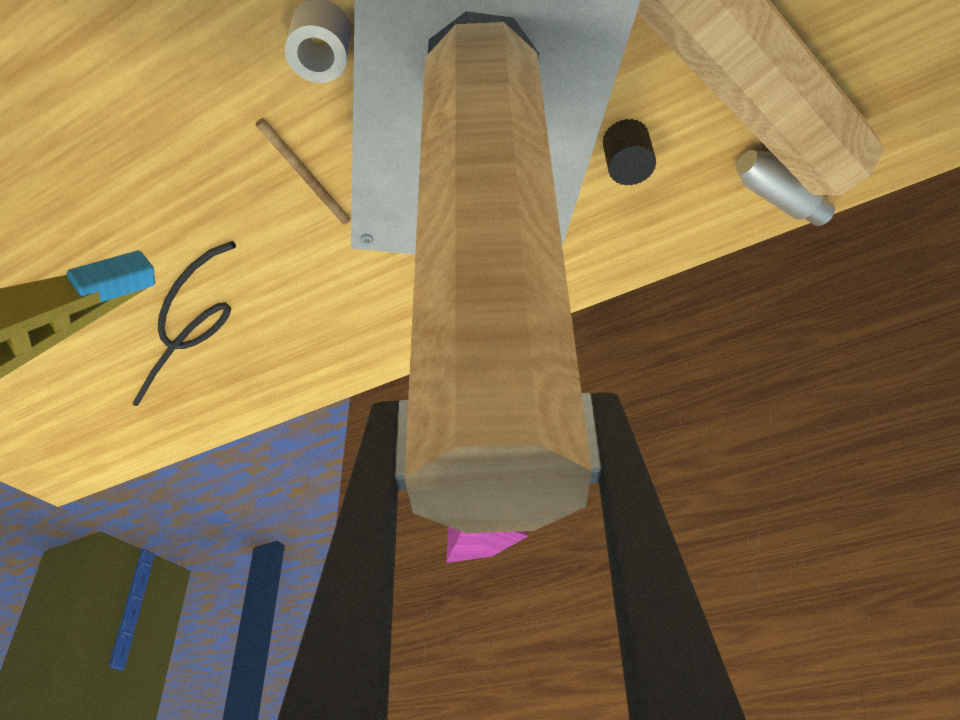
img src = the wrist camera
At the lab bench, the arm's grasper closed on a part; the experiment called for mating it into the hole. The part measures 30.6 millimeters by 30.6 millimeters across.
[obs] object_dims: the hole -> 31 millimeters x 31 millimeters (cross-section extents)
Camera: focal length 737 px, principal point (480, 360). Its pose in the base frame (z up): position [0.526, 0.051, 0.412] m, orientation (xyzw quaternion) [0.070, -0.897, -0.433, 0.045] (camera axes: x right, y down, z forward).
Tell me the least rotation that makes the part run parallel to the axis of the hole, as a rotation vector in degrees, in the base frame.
[0, 0, 0]
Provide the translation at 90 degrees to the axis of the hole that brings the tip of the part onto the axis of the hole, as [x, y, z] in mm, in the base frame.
[0.0, -0.1, 0.0]
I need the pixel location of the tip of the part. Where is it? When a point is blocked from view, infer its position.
(481, 76)
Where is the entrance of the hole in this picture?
(481, 67)
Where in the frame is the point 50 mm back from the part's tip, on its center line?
(486, 191)
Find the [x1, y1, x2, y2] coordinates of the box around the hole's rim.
[425, 12, 537, 117]
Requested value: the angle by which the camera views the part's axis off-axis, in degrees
31°
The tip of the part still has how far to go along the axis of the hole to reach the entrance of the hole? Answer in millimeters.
4 mm
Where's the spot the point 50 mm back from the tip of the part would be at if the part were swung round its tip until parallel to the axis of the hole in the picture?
(486, 191)
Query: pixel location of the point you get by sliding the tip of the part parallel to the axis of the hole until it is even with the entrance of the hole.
(481, 68)
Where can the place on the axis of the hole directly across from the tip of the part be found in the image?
(481, 76)
